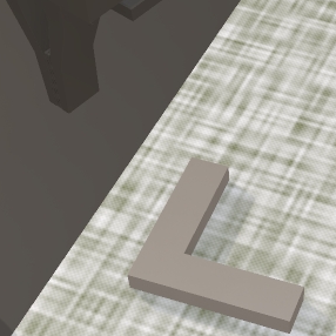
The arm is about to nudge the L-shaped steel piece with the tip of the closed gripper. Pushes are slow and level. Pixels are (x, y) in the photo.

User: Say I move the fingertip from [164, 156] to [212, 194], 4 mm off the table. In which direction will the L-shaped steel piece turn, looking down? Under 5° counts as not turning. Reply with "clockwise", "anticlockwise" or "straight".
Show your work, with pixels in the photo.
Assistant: In the photo, it goes mostly right.
The center of mass is at [203, 253].
The push's line passes above the center of mass.
Pushing right, above the center of mass, turns it clockwise.
Answer: clockwise
